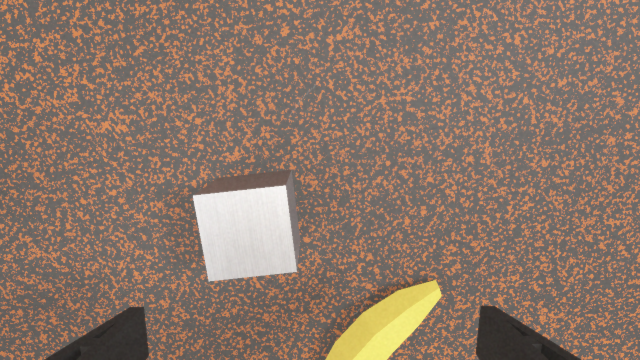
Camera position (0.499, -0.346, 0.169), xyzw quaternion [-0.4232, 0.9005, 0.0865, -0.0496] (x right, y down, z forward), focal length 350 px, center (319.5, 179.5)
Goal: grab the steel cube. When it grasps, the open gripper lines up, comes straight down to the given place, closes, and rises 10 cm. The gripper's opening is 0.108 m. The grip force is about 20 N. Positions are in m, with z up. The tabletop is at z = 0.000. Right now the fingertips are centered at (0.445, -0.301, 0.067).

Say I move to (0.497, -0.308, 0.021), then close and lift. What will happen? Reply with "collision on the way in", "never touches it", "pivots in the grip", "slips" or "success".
success

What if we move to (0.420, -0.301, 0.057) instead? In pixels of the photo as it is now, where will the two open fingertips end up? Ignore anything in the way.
(208, 359) and (502, 358)

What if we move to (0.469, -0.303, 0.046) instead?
(130, 247) and (419, 247)
